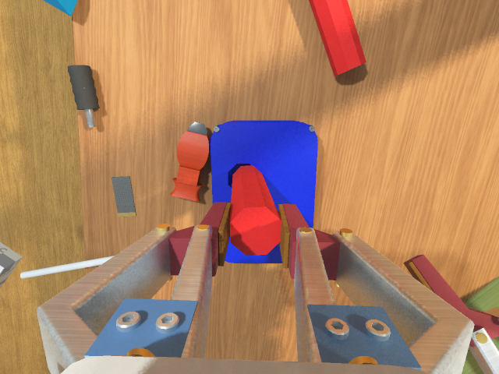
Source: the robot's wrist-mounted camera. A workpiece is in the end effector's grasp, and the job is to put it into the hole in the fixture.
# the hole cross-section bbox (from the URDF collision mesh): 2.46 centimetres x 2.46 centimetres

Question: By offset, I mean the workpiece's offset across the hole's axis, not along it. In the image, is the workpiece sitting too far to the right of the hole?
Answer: Yes

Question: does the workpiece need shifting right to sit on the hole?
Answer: no

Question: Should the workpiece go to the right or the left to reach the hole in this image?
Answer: The left

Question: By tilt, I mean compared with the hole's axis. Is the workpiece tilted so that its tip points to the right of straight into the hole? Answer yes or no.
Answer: no

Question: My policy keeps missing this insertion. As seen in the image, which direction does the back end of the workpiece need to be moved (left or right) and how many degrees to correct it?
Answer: Left, 3 degrees

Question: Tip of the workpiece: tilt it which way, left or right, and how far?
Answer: 3° to the right
